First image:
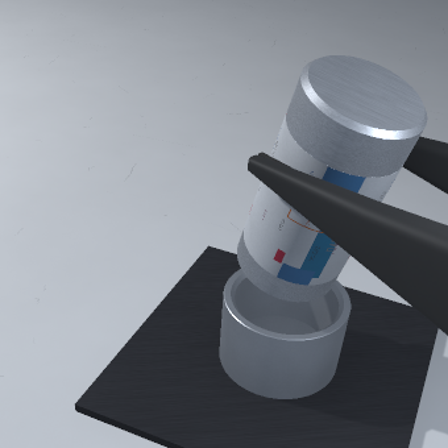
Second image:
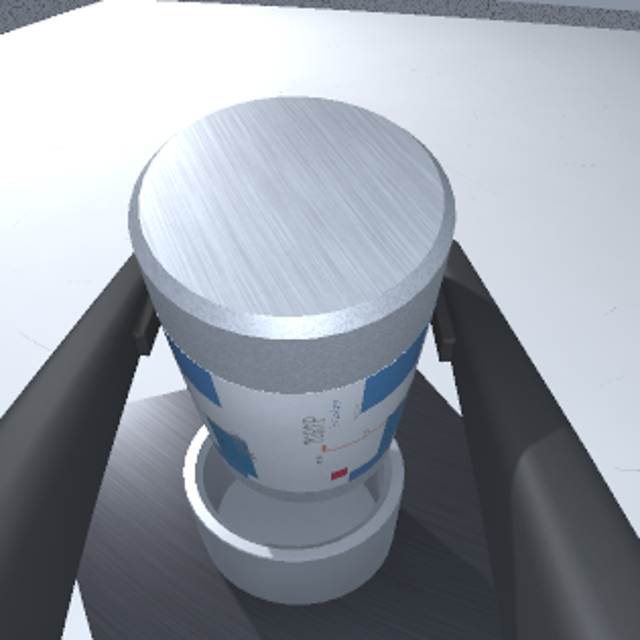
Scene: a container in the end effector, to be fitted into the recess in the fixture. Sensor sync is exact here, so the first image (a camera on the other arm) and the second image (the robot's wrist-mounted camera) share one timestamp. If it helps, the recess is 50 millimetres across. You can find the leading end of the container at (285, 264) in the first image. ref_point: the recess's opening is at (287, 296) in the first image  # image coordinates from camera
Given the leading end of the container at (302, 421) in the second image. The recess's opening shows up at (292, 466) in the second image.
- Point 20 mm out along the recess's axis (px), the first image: (292, 262)
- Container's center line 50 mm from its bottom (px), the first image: (323, 182)
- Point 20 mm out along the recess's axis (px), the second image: (289, 427)
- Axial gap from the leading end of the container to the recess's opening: 14 mm
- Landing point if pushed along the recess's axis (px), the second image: (304, 448)
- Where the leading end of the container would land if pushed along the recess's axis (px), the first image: (282, 287)
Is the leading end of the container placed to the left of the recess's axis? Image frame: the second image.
No
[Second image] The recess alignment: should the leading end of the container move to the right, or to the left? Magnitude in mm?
Left, 3 mm
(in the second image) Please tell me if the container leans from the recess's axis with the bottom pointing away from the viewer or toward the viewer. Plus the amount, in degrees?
Away, 15°
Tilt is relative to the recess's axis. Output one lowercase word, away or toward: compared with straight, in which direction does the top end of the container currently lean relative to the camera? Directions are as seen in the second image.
toward
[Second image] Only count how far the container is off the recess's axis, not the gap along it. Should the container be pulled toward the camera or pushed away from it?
pulled
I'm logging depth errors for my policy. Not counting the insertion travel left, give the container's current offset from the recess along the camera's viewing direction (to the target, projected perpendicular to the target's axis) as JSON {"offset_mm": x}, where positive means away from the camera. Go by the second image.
{"offset_mm": 6}
